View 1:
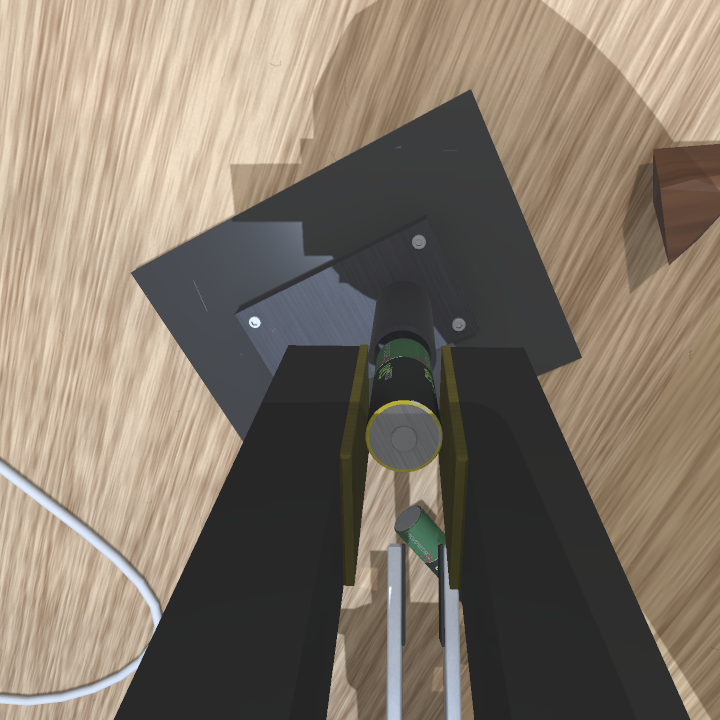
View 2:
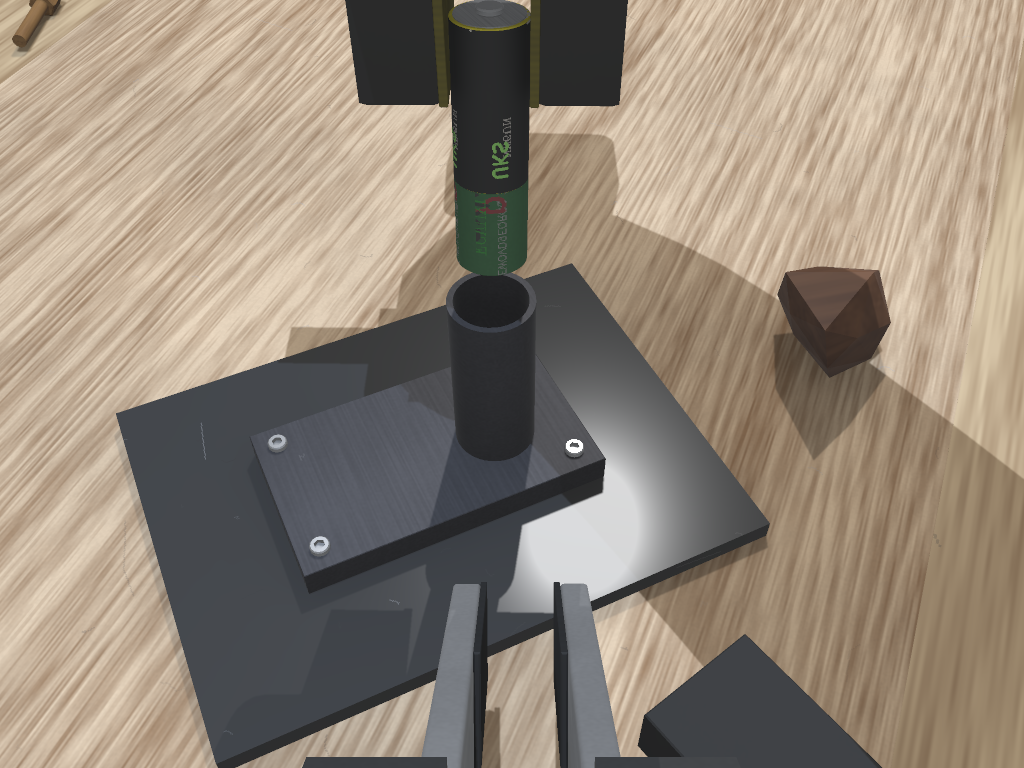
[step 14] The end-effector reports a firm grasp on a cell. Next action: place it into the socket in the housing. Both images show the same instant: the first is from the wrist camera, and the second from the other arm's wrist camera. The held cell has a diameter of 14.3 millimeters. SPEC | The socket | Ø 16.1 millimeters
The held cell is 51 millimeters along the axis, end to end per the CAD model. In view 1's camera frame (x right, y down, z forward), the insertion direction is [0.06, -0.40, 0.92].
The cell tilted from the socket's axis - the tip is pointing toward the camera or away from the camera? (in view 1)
away
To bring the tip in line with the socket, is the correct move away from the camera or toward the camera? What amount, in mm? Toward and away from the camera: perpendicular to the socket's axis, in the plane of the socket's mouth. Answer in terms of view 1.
2.2 mm away
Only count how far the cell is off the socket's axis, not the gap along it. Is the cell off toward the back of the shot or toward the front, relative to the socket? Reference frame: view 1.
Toward the front
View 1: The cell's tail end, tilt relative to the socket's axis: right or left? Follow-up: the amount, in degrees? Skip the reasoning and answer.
0°
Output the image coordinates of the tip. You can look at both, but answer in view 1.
[403, 364]
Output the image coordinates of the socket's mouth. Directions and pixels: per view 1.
[402, 357]
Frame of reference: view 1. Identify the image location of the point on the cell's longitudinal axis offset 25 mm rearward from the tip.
[403, 394]
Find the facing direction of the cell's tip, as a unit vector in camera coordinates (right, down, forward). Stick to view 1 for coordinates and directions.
[0.05, -0.26, 0.96]
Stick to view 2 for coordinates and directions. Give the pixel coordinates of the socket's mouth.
[491, 300]
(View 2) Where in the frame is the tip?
[491, 257]
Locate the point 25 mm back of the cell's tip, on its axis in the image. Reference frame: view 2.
[490, 145]
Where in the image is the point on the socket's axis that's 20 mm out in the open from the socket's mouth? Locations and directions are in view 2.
[488, 226]
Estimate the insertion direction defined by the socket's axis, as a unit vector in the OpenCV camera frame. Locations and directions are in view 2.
[0.01, 0.66, 0.75]
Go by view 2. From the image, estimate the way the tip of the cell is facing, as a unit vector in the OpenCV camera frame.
[0.00, 0.76, 0.65]
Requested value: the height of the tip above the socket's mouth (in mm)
9.9
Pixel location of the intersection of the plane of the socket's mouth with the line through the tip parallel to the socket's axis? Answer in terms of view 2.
[492, 292]
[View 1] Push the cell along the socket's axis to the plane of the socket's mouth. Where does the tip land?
[403, 350]
